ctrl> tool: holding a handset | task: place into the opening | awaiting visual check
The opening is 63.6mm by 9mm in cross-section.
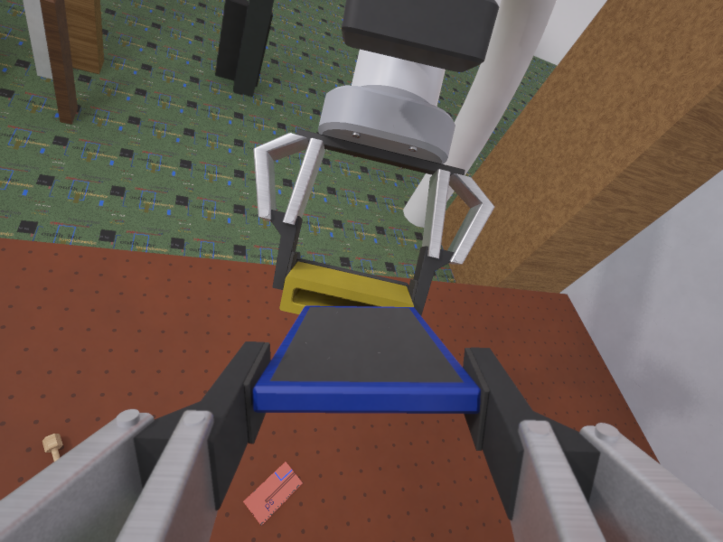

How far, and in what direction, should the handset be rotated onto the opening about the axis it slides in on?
12 degrees clockwise
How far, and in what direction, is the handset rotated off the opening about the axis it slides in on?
12 degrees counterclockwise
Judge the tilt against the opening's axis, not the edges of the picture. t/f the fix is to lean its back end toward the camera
false
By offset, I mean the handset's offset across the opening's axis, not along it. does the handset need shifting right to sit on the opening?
no
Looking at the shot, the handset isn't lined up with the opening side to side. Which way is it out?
Right
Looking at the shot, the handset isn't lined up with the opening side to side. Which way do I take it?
Left
